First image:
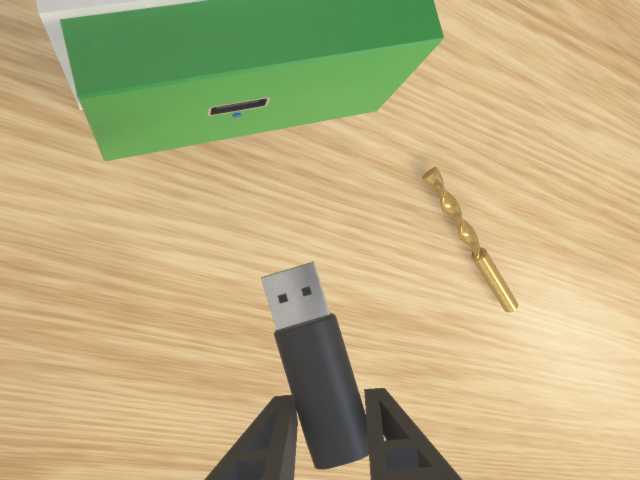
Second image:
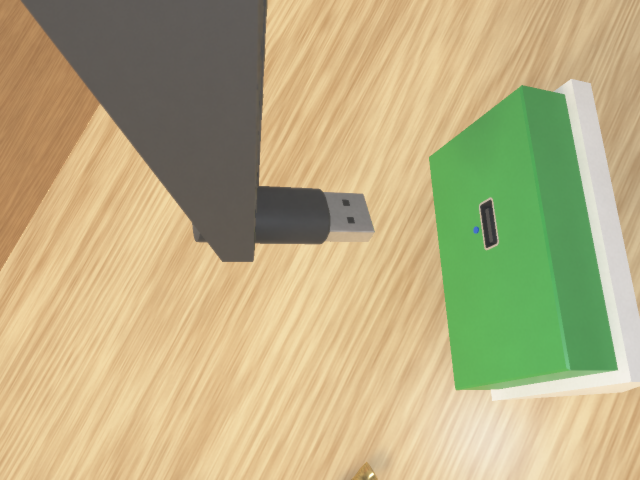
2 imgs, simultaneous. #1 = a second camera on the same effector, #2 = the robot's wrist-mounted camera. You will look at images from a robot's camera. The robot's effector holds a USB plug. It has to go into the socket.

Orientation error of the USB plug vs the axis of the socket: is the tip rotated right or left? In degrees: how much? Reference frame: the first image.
Left, 3 degrees

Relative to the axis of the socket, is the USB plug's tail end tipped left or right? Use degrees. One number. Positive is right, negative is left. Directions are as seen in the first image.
+3

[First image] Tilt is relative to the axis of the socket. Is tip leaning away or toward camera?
toward

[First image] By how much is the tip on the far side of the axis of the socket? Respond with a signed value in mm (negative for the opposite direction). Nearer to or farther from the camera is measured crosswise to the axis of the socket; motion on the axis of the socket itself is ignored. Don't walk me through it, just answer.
+0.3

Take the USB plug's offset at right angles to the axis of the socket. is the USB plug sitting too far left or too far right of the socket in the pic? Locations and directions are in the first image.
too far right

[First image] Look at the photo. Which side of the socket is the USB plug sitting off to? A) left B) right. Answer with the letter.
B

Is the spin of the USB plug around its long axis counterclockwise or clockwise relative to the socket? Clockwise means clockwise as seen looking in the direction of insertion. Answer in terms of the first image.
Counterclockwise
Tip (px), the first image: (287, 269)
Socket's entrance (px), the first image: (238, 106)
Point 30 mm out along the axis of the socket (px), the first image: (271, 237)
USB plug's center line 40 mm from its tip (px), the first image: (341, 447)
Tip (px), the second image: (366, 217)
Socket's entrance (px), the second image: (488, 223)
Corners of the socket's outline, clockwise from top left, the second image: (479, 205), (491, 198), (497, 243), (485, 248)
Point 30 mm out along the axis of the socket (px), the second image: (392, 213)
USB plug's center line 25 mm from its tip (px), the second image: (269, 214)
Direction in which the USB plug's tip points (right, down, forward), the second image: [0.93, 0.01, 0.37]
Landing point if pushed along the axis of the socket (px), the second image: (489, 230)
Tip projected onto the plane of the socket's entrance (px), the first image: (246, 105)

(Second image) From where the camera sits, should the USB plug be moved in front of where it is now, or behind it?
behind

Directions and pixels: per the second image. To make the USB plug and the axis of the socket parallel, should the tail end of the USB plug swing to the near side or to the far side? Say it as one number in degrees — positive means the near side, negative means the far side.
+1

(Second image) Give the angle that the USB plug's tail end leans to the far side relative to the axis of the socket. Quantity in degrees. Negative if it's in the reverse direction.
+1
